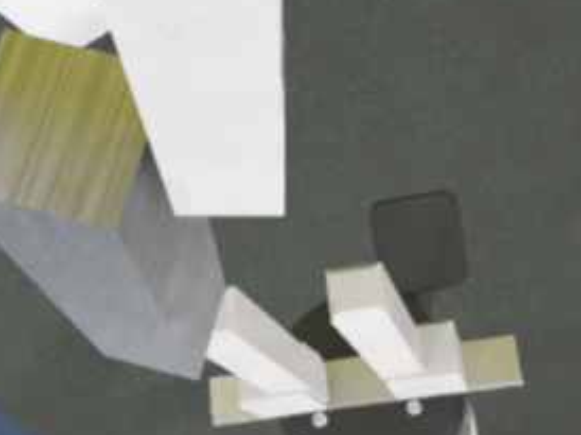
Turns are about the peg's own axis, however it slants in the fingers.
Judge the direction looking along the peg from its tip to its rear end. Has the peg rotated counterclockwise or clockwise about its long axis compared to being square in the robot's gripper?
counterclockwise
